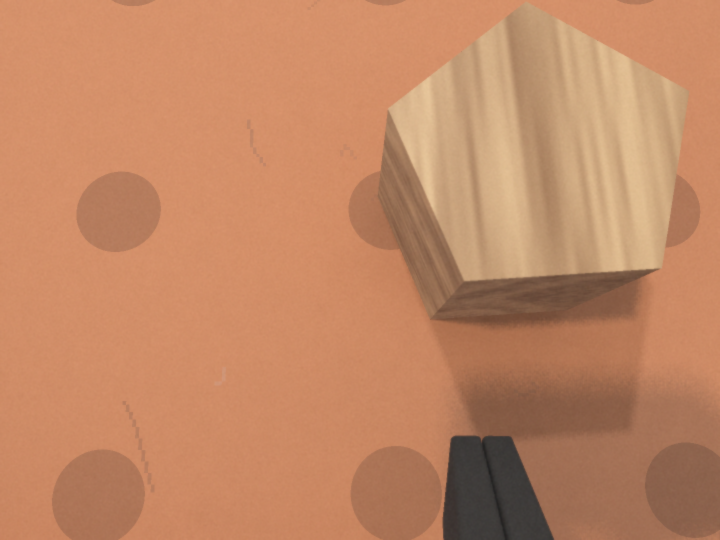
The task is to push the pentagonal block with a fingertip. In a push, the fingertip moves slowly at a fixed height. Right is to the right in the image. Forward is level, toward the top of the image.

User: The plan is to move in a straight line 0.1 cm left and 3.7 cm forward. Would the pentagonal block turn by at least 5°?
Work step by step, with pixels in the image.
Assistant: The push goes from [476, 482] to [462, 270].
In the image, it goes mostly up.
The center of mass is at [512, 191]. Projected to the push's height, it's at [508, 196].
The push's line passes left of the center of mass.
Pushing up, left of the center of mass, turns it clockwise.
Answer: Yes
